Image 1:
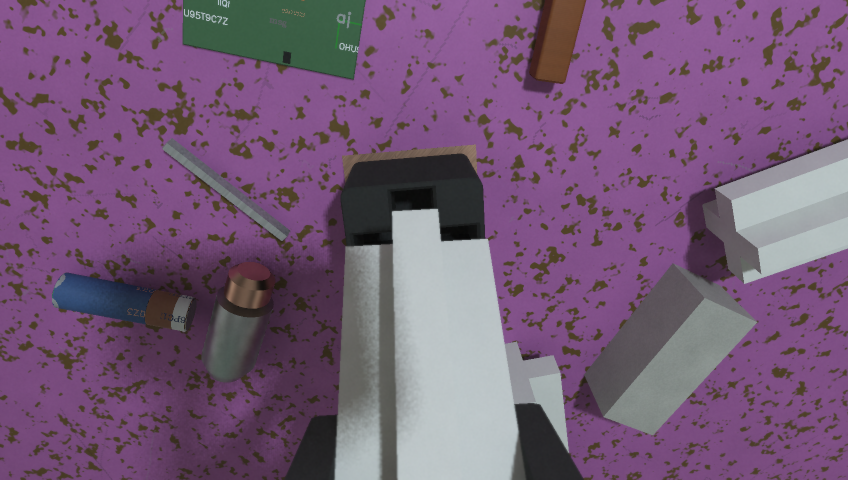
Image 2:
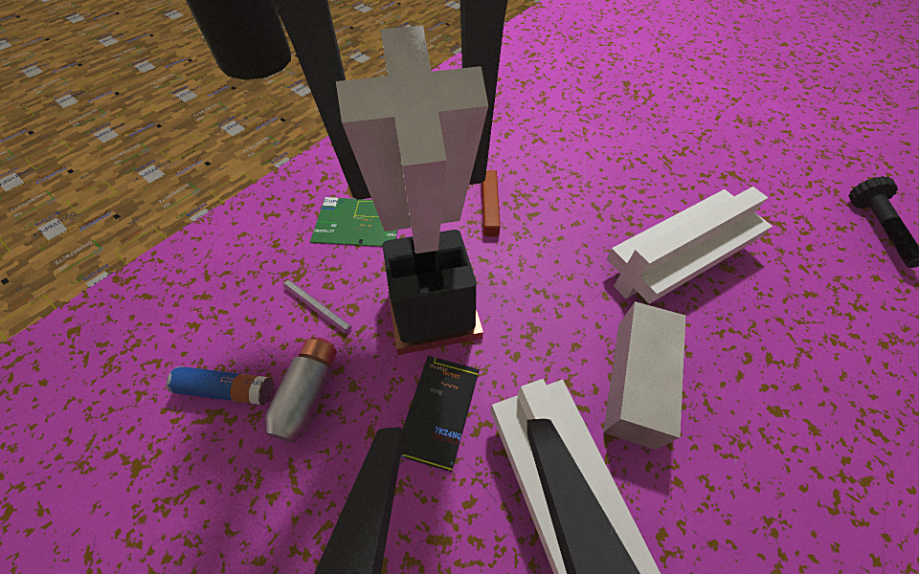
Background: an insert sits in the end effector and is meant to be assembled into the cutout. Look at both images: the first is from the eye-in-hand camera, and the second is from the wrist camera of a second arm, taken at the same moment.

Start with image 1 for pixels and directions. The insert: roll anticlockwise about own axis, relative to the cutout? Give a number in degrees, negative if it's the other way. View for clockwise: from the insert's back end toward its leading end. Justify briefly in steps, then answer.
Across its leading end, its midline runs from (348,259) to (486,251)
Matched to the cutout, that would run from (348,260) to (486,250)
So it's rolled about 2° clockwise
Answer: -2

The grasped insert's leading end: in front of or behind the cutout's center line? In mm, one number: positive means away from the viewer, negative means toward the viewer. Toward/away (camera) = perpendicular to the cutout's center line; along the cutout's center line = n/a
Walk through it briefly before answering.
Image 1: leading end at (417,255), cutout at (416,250)
Image 2: leading end at (420,215), cutout at (427,262)
Let g be the gap along the axis, d the offset away from image 1's camera, and s the offset to the right in image 1
s ≈ 0.1 mm
In image 1 it looks 1.4 mm out along the axis: 0.36 g + 0.93 d = 1.4
In image 2 it looks 23.4 mm out along the axis: 0.69 g - 0.72 d + 0.04 s = 23.4
Solving: g = 25.3 mm, d = -8.3 mm
Answer: -8.3

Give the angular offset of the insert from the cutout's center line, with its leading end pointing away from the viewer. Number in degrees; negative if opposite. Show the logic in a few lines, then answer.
If it were straight, the insert would be seen about 22° from end-on
It's seen about 54° from end-on
Its back end leans 54 - 22 = 32° away from the viewer, so its leading end points toward the viewer
Answer: -32
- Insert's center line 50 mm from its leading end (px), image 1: (427,442)
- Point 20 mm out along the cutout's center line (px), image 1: (418,275)
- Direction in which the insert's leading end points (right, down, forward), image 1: [-0.05, -0.79, 0.61]
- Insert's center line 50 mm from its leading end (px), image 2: (418,173)
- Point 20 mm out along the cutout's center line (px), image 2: (423,234)
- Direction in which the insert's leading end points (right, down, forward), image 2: [-0.08, 0.12, 0.99]
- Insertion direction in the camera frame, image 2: [0.02, 0.63, 0.78]
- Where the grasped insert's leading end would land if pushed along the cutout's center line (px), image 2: (425,251)
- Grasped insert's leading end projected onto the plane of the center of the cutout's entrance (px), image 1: (415,225)
